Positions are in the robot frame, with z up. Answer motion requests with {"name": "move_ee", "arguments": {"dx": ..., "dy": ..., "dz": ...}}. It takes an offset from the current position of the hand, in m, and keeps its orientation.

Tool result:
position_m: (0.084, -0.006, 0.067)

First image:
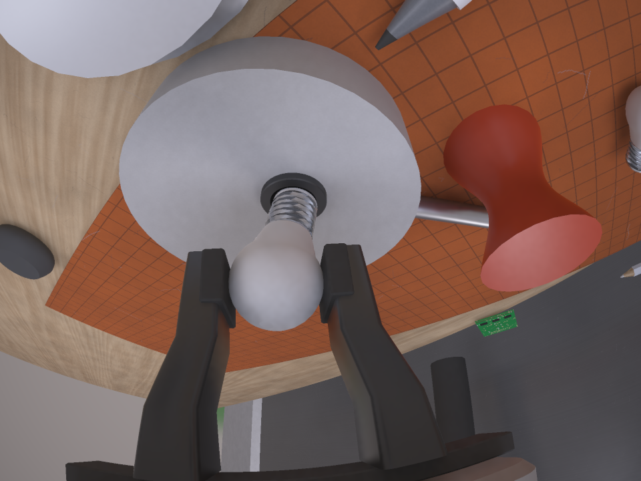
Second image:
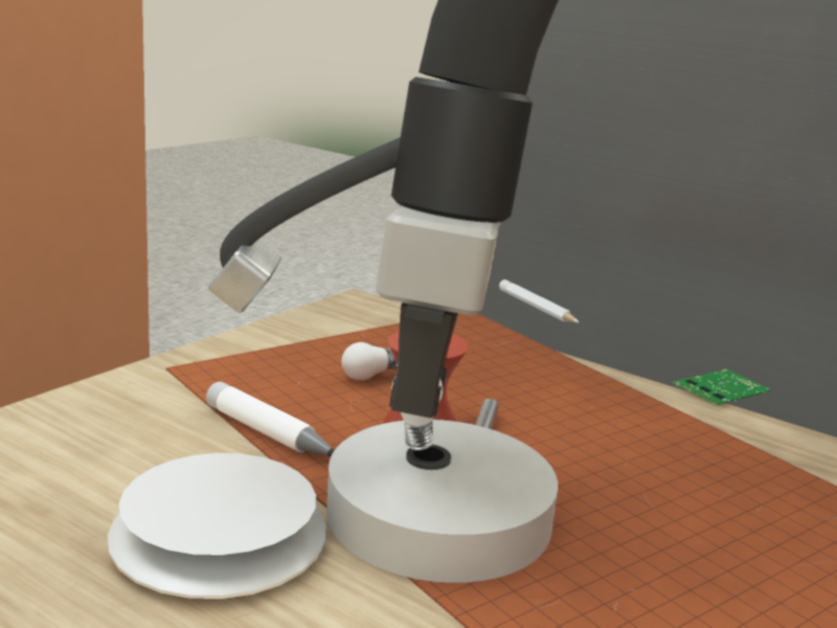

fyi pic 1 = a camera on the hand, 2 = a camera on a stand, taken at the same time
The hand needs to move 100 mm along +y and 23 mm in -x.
{"name": "move_ee", "arguments": {"dx": -0.023, "dy": 0.100, "dz": 0.000}}
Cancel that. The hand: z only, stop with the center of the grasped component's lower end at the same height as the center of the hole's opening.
{"name": "move_ee", "arguments": {"dx": 0.000, "dy": 0.000, "dz": -0.006}}
